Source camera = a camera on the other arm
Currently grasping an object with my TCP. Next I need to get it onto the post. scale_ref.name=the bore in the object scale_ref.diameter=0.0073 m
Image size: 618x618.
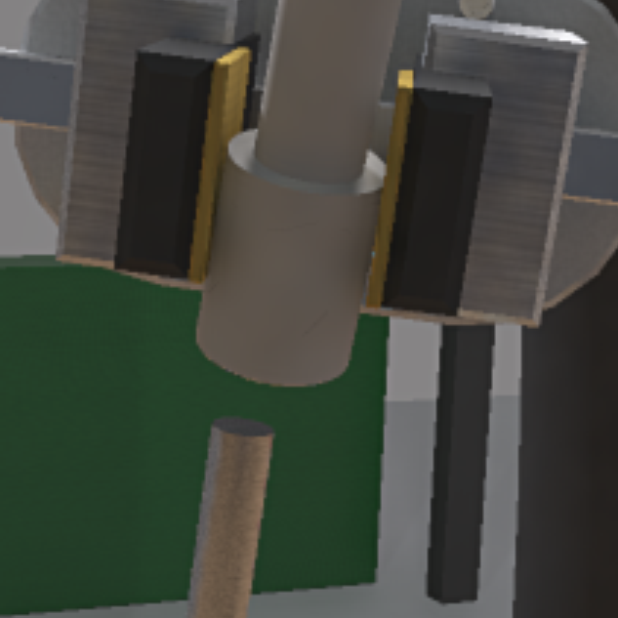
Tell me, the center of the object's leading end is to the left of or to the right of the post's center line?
Right
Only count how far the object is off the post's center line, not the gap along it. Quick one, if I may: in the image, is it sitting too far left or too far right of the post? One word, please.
right
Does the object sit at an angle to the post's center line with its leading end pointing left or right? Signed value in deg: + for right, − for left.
-3
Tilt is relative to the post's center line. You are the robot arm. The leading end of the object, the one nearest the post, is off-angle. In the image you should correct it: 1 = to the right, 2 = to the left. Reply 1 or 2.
1
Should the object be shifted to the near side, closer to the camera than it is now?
No
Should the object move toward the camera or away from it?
away
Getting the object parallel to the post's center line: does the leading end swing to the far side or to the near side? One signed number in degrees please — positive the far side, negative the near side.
-12
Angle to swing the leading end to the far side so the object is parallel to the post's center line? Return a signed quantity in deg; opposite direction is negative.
-12
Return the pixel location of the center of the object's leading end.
x=271, y=349
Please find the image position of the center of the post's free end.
x=243, y=427
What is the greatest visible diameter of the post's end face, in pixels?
62 px
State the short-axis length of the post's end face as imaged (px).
17 px
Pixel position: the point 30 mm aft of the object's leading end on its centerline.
x=322, y=88
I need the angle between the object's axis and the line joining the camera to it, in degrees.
64 degrees
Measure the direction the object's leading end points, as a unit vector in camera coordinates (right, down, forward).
[-0.16, 0.81, 0.57]
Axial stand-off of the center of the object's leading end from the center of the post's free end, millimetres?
9.7 mm
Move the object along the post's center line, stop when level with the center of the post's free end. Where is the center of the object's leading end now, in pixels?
x=259, y=434
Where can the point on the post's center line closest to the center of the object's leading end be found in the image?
x=255, y=342
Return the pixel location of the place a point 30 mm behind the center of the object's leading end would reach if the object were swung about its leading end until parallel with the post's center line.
x=312, y=71
